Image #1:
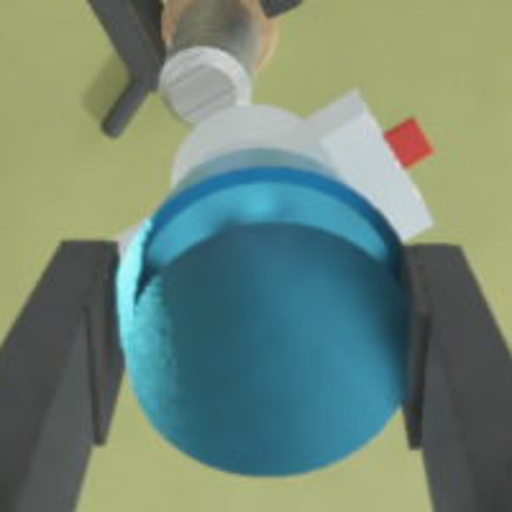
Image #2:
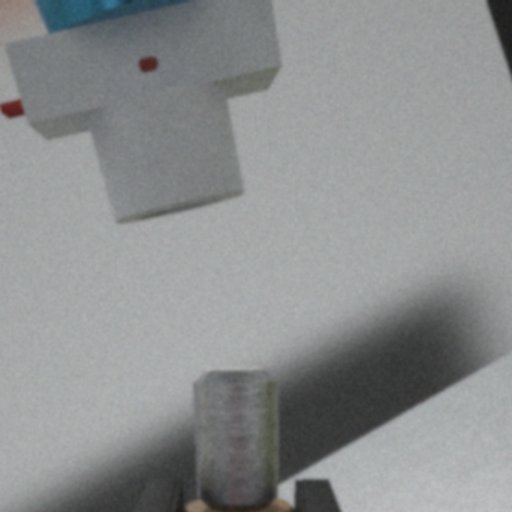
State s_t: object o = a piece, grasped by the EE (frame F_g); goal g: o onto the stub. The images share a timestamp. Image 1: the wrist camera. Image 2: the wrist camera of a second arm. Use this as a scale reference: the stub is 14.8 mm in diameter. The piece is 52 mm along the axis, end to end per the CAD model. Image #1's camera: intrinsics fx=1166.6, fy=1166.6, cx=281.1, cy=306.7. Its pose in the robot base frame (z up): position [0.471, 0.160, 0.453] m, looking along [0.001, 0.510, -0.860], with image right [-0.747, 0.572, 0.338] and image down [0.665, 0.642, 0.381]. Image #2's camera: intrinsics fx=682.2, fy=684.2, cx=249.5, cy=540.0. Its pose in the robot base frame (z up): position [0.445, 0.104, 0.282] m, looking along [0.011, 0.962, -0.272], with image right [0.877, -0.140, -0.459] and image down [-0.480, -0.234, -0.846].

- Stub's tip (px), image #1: (203, 95)
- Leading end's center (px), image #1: (252, 182)
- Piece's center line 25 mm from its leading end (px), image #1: (260, 252)
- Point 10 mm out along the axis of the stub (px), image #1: (196, 126)
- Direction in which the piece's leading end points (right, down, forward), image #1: [-0.06, -0.43, 0.90]
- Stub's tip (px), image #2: (235, 368)
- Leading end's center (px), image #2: (180, 209)
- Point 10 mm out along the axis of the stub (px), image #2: (233, 308)
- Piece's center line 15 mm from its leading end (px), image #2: (157, 107)
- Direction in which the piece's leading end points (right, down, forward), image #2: [0.21, 0.89, 0.40]
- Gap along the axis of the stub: 2.62 cm
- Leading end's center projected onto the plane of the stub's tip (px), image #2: (187, 368)
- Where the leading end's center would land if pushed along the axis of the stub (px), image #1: (264, 96)

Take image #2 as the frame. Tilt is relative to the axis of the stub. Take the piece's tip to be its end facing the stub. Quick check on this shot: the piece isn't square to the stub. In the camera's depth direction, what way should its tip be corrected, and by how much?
Toward the camera, 7°

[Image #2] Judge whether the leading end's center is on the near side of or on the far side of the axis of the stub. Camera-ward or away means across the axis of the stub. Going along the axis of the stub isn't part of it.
Far side

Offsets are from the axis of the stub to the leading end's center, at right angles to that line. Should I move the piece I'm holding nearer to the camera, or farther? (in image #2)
I should move it nearer.

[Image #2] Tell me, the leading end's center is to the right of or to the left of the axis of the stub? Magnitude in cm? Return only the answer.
0.85 cm left

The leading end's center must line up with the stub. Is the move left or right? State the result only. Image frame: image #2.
Right

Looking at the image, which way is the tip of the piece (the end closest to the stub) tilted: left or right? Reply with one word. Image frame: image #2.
right
